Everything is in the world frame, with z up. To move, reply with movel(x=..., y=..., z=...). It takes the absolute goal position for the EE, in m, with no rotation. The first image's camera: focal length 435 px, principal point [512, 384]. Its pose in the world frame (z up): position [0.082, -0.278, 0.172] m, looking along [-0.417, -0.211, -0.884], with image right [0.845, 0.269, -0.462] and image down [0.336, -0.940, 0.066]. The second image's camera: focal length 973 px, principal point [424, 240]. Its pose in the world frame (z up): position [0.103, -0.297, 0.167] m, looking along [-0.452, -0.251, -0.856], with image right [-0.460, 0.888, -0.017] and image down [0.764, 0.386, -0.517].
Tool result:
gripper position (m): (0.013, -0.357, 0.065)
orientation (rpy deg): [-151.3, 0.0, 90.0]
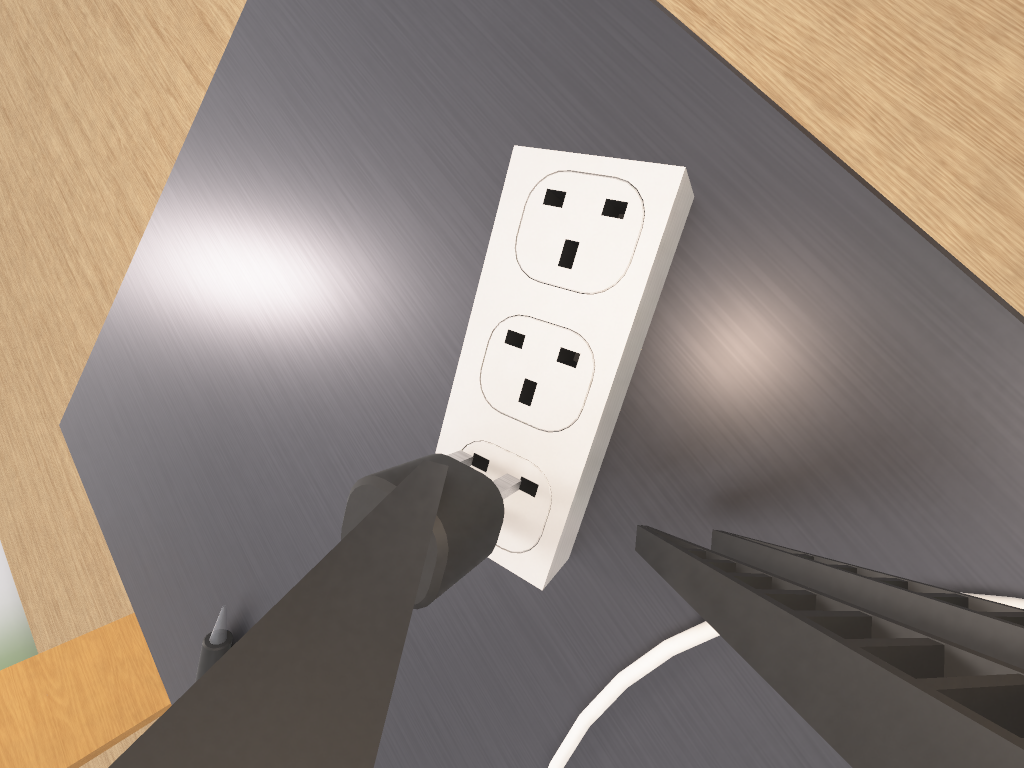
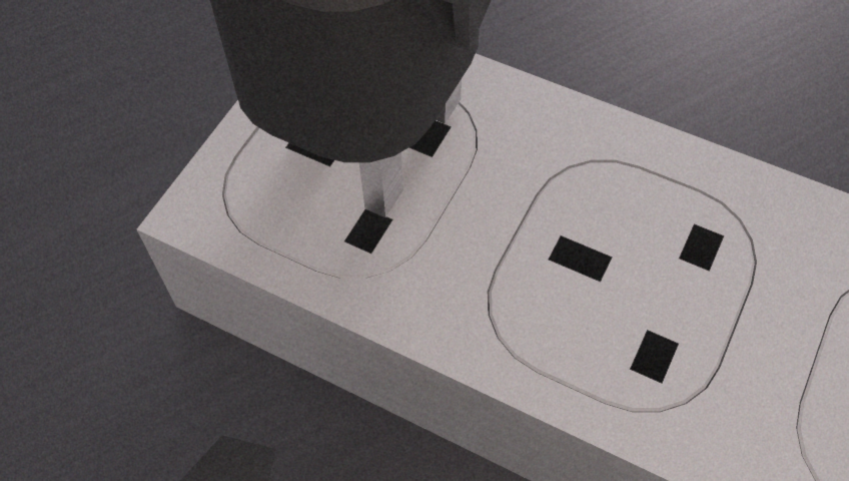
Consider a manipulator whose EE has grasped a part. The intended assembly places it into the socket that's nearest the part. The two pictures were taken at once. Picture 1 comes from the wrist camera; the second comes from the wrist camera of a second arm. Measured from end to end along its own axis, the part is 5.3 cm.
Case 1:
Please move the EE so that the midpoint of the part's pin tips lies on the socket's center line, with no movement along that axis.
movel(x=0.019, y=-0.357, z=0.065)
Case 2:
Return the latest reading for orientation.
[-151.3, 0.0, 90.0]
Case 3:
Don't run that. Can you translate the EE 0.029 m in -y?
movel(x=0.013, y=-0.386, z=0.065)
